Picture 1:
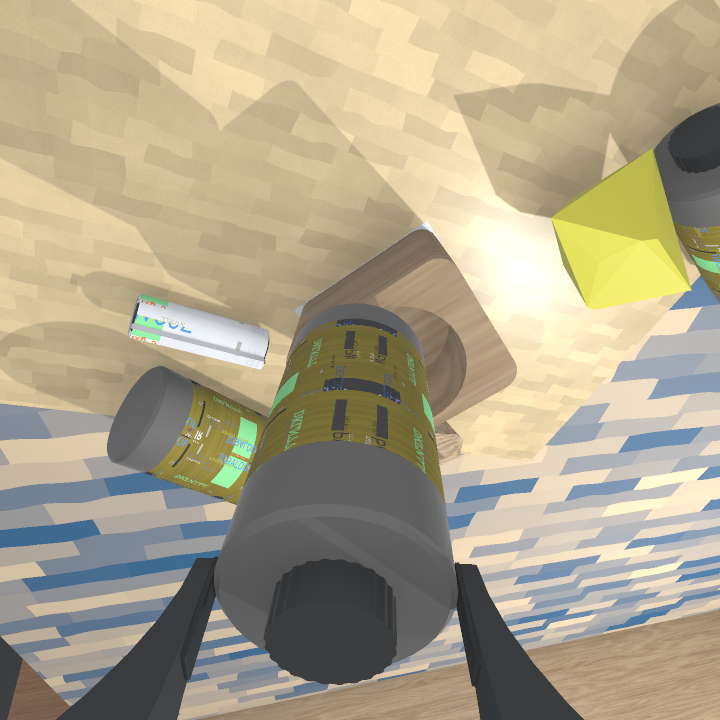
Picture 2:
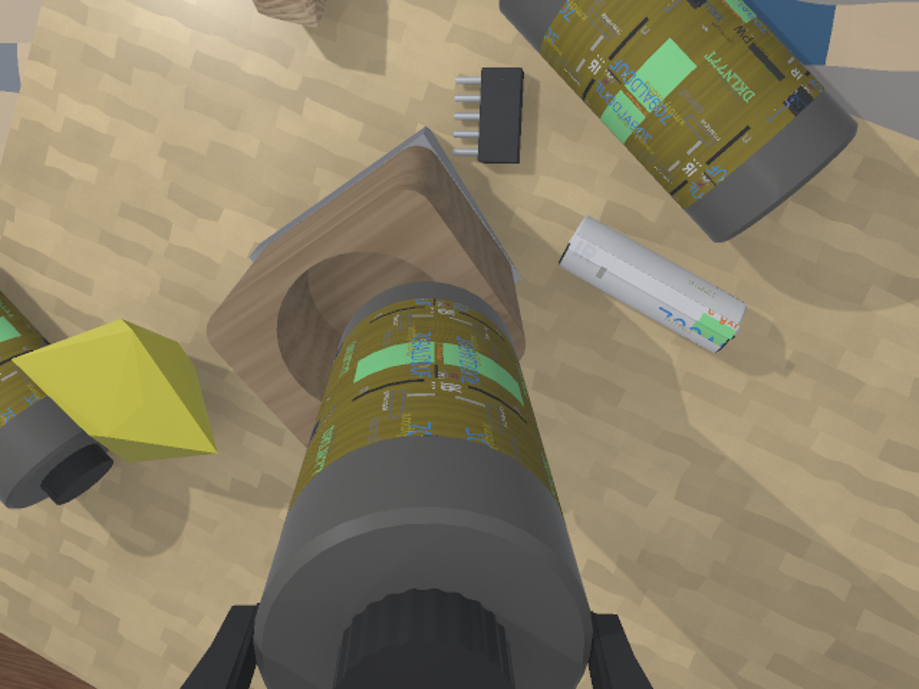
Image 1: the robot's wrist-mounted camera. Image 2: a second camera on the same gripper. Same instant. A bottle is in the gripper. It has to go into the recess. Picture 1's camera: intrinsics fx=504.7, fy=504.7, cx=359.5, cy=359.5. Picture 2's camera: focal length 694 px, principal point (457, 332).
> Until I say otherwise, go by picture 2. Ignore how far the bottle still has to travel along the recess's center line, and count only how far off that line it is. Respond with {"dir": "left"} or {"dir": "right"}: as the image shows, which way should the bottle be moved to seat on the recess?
{"dir": "left"}
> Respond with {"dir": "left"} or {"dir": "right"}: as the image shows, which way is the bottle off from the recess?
{"dir": "right"}
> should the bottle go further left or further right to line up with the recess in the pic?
further left
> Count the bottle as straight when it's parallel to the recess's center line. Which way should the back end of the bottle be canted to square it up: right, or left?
It should be canted left.
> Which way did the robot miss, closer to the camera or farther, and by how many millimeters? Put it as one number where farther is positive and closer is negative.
+2.6 mm
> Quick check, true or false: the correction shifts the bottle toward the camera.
True
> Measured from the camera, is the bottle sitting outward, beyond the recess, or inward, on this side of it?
Outward
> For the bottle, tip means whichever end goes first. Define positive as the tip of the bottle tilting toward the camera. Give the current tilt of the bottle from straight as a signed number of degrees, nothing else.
-4
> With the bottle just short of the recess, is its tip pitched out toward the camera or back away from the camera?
Back away from the camera
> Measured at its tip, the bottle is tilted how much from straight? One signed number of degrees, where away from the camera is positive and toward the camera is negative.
+4°
